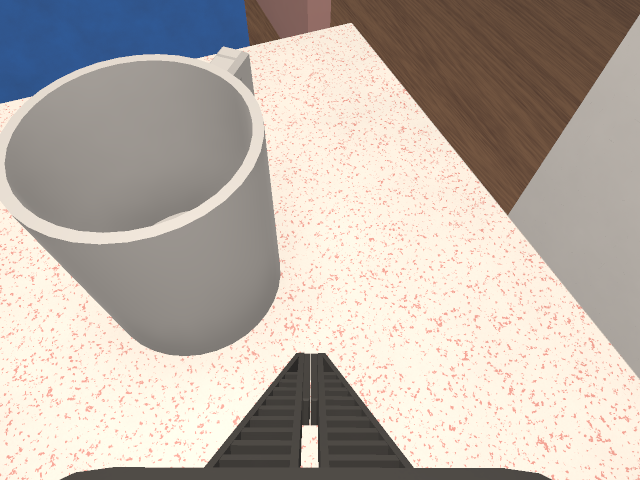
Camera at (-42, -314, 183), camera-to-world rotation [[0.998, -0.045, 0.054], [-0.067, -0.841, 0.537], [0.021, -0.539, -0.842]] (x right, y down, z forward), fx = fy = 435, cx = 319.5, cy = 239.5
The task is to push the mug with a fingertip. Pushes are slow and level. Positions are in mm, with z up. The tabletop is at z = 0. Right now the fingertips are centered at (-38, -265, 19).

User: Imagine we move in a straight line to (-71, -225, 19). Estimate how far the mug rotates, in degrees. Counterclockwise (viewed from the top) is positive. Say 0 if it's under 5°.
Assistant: 0

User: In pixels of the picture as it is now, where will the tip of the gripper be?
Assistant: (228, 276)
